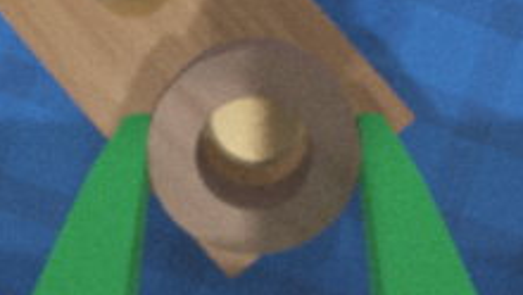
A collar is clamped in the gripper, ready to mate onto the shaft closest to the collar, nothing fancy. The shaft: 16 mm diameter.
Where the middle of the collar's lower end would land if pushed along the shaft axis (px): [255, 133]
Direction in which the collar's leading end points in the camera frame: [0.01, -0.25, 0.97]
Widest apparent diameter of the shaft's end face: 89 px
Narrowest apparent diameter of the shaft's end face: 88 px

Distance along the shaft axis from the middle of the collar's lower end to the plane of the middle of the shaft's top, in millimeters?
Hard to tell when looking along the axis: roughly 0 to 10 mm. A look from the side would settle it.
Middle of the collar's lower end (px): [255, 134]

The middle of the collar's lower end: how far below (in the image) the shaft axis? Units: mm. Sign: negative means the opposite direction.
3

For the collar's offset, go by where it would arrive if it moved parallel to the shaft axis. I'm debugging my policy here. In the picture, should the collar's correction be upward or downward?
Upward
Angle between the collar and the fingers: 28°
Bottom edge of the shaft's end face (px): [256, 160]
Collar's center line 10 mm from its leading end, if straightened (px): [255, 135]

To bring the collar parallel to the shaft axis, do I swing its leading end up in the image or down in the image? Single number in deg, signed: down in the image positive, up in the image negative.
14

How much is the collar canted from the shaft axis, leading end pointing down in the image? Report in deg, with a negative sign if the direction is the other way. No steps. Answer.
-14
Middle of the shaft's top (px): [256, 116]
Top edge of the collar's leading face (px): [254, 36]
